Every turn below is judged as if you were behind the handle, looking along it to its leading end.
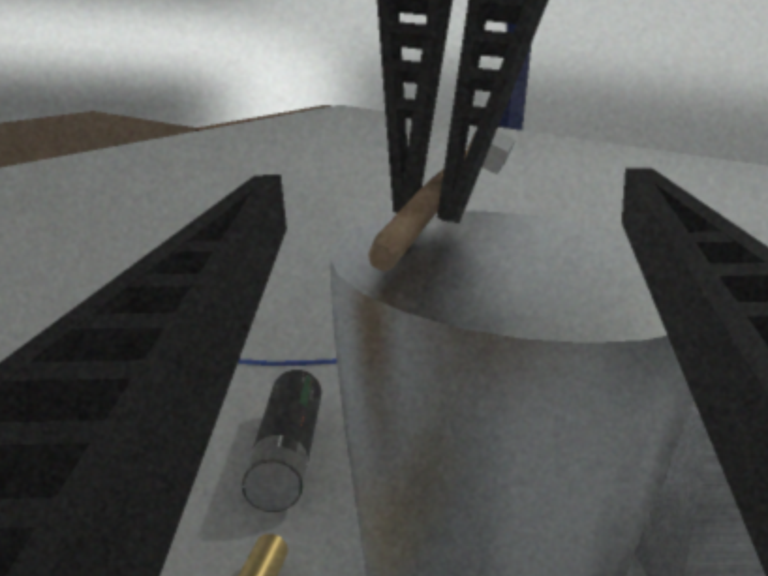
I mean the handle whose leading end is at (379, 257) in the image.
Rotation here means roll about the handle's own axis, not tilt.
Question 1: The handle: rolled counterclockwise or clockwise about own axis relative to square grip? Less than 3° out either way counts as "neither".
counterclockwise
